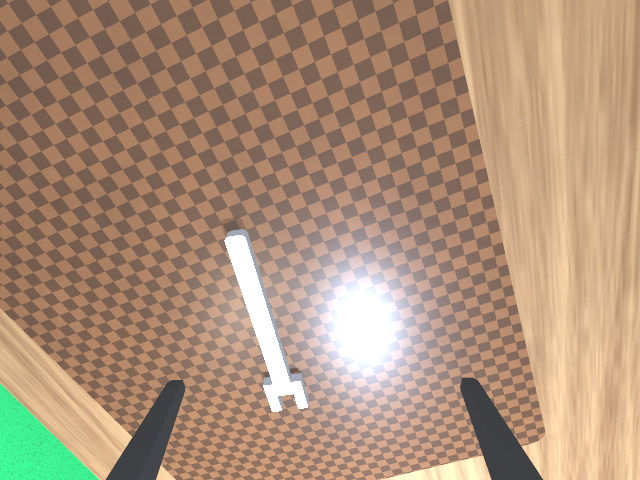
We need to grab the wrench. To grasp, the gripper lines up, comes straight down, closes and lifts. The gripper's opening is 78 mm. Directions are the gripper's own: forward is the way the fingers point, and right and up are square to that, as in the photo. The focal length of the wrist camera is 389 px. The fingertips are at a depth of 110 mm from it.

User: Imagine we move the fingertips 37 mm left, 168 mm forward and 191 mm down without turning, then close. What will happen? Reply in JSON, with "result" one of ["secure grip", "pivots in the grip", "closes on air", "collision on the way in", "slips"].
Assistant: {"result": "secure grip"}

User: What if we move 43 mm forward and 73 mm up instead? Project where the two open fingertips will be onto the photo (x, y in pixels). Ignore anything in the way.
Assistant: [185, 88] and [454, 85]

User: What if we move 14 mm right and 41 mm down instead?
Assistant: [247, 470] and [482, 468]
